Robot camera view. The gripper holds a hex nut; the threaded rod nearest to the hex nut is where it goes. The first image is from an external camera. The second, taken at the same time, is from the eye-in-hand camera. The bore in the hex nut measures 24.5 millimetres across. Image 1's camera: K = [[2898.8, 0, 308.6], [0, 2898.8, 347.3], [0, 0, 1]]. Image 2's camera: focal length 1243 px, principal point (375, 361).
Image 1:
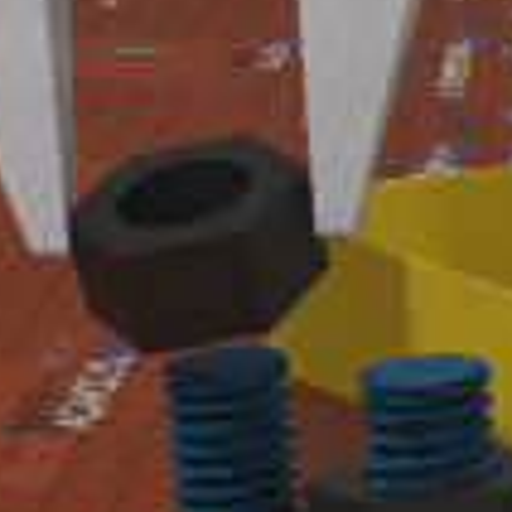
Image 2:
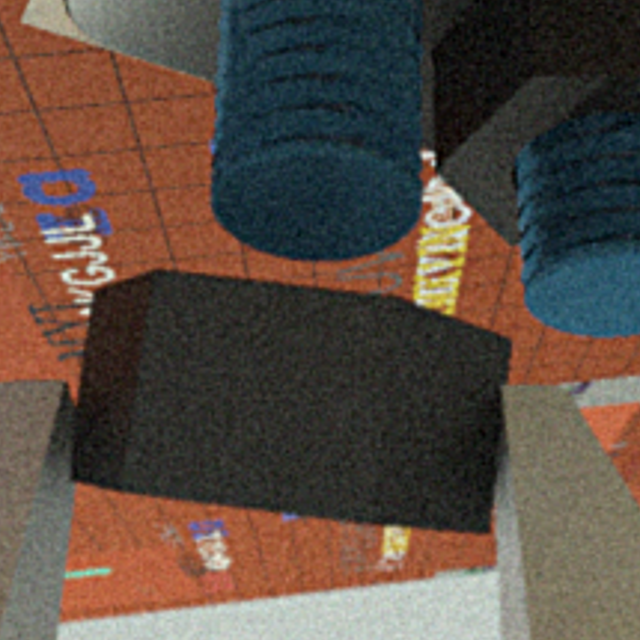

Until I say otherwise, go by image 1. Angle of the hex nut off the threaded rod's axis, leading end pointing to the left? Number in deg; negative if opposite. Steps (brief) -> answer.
Leading end at (211, 292)
20 mm back along its center line: (184, 194)
If it were straight, that would be at (201, 181)
The difference has a component of 17.9 px to the left
At about 5.68 px/mm, that's 17.9 / 5.68 = 3.2 mm
Its rear end leans asin(3.2 / 20) = 9° that way, so its leading end points to the right
Answer: -9
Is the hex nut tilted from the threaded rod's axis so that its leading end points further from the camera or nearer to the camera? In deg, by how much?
19° further
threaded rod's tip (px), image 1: (224, 358)
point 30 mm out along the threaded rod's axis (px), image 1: (209, 193)
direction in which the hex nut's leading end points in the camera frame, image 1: [0.22, 0.84, 0.49]
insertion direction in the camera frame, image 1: [0.08, 0.98, 0.19]
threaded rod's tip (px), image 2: (316, 212)
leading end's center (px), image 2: (301, 312)
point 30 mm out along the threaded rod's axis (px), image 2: (309, 472)
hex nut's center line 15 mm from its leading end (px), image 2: (281, 455)
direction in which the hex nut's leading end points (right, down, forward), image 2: [0.13, -0.99, 0.10]
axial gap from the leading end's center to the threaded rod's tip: 12.2 mm
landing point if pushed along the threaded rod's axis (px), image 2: (304, 213)
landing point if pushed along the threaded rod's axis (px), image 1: (217, 359)
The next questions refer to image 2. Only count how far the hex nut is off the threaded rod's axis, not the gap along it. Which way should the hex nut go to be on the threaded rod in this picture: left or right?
right
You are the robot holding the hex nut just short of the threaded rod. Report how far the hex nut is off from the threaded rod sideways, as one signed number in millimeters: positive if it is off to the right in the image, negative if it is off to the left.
-1.3 mm
